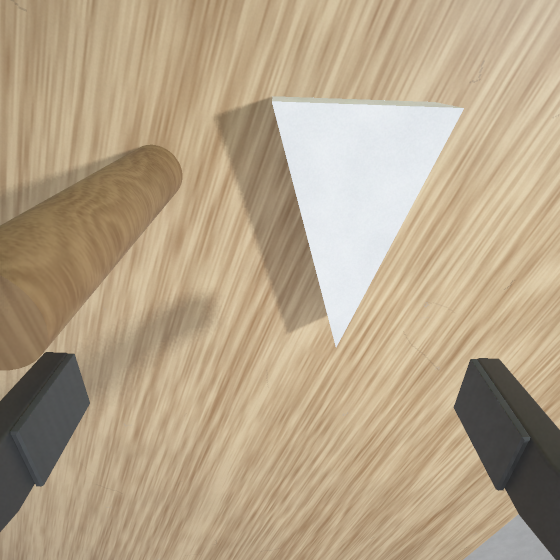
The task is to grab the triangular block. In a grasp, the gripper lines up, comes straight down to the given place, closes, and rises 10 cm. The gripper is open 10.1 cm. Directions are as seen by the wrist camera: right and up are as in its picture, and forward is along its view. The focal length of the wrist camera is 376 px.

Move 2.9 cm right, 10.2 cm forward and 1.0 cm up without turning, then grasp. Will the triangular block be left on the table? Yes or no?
No
